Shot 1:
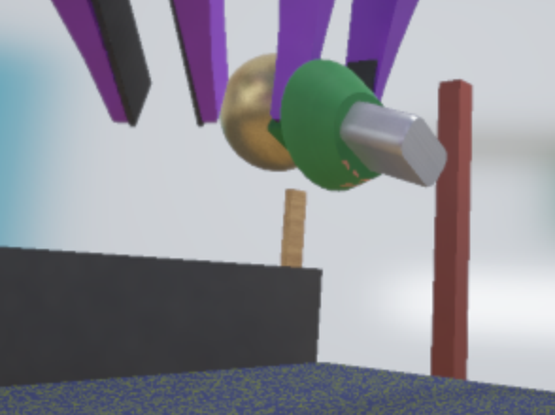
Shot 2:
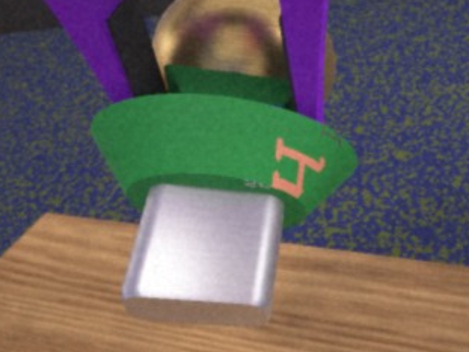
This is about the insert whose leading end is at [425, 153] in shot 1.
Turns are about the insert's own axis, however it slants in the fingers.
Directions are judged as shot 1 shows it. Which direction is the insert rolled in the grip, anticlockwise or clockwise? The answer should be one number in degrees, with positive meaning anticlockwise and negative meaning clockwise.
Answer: -12
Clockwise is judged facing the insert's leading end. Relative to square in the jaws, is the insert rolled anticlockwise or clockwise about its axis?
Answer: clockwise
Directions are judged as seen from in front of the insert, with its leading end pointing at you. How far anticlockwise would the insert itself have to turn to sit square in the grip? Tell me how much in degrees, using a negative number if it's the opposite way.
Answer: 12
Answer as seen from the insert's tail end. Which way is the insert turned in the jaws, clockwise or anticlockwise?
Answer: anticlockwise
